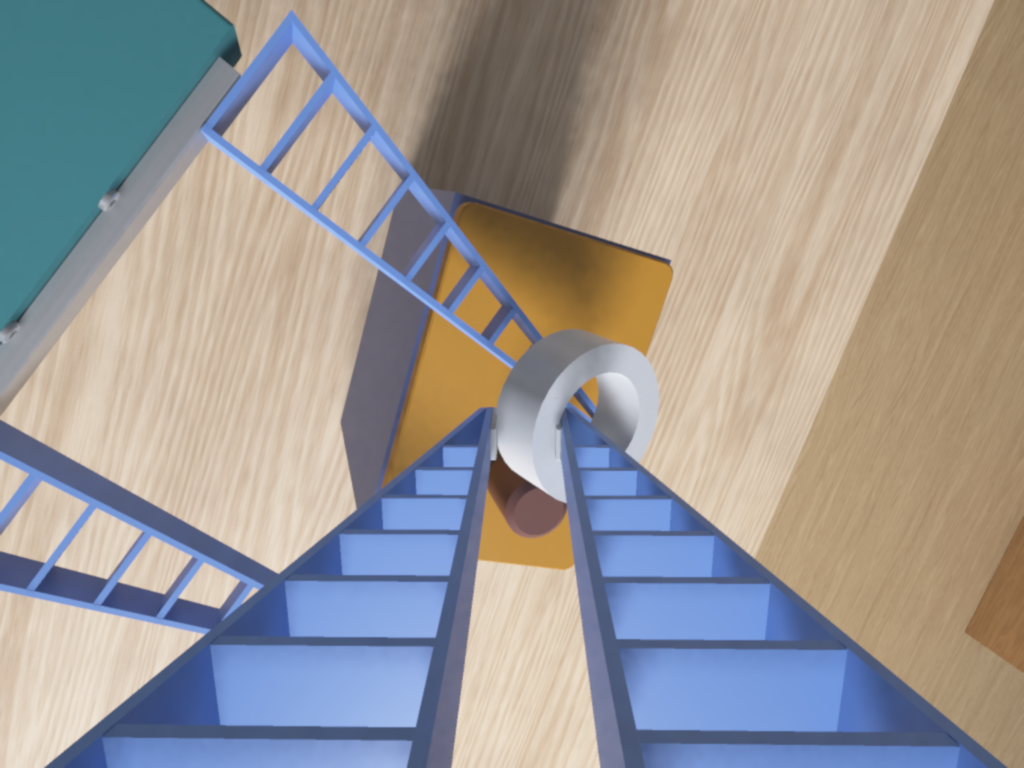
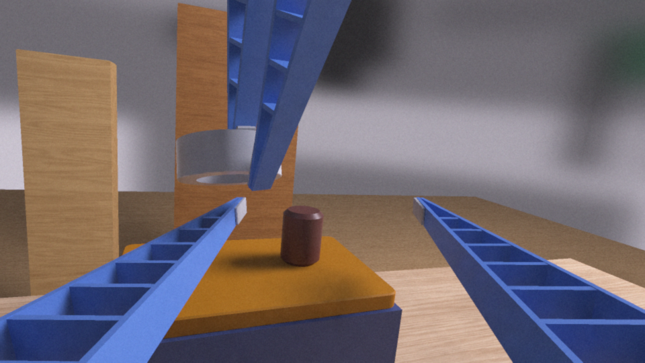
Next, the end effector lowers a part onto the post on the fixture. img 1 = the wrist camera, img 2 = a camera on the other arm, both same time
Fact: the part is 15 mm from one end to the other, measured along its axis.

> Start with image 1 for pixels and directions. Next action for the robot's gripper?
Swing the part's back end 19° left and 3° toward the top of the picture, pivoting on its leading end. Move the part 37 mm toward the bottom of the picture. Then guide it straight on.
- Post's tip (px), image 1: (539, 511)
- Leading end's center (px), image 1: (559, 406)
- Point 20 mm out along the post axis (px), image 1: (564, 546)
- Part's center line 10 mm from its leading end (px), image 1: (586, 419)
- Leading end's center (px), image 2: (231, 179)
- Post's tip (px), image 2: (303, 209)
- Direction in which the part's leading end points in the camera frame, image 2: [0.07, 0.99, -0.10]
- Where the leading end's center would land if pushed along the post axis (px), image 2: (229, 218)
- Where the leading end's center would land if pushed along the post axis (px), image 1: (538, 387)
